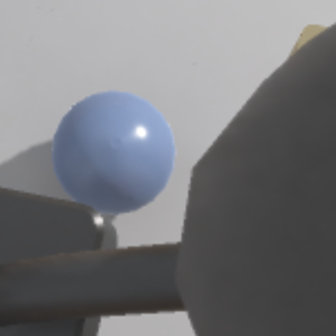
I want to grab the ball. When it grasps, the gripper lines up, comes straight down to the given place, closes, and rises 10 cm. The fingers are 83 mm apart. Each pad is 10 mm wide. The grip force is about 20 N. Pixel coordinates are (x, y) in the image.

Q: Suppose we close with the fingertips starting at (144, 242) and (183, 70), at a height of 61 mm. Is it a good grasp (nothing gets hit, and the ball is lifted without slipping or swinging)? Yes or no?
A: No
